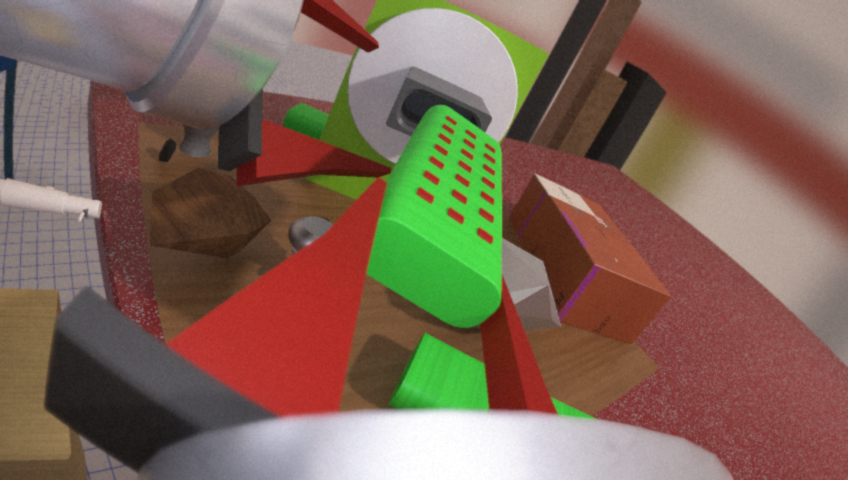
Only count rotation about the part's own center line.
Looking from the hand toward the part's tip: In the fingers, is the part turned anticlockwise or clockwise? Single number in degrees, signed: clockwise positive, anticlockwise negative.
-8
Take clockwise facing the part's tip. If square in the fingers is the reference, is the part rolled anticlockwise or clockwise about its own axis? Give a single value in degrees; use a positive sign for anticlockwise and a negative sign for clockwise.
-8
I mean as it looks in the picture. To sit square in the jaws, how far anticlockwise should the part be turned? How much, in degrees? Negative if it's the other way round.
-8
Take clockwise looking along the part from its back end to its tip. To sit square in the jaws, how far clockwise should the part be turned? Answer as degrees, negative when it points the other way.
8
